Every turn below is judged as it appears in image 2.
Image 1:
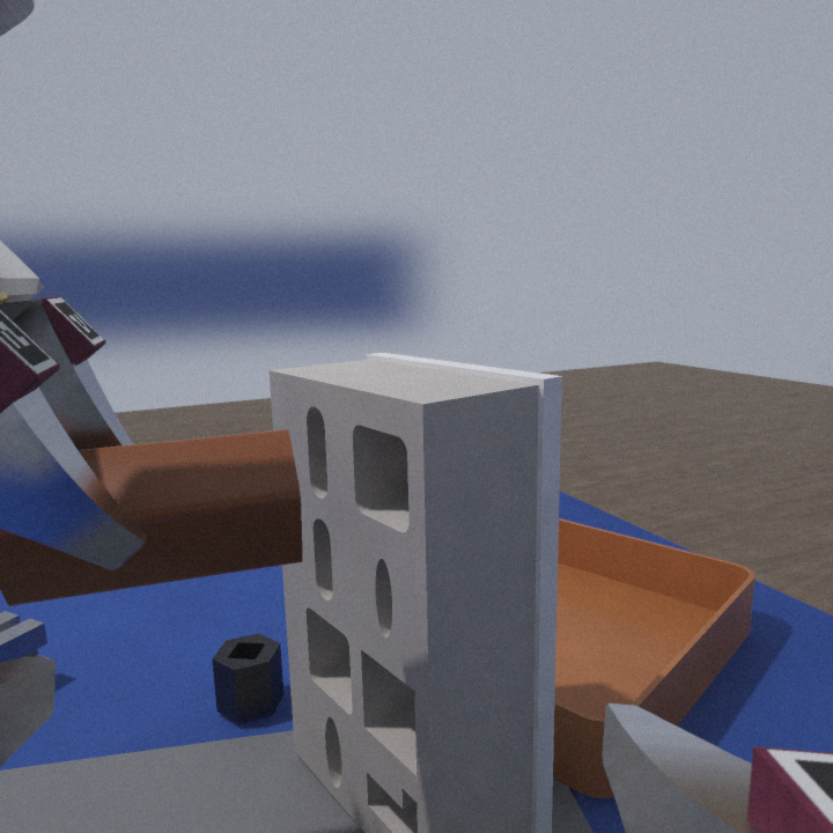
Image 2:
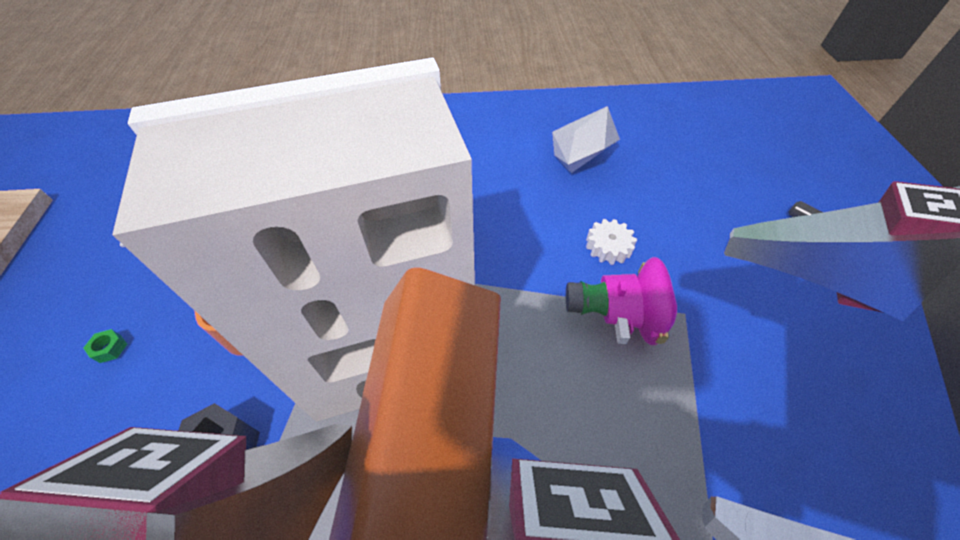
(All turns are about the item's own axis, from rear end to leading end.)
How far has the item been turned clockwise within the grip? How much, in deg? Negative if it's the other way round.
27
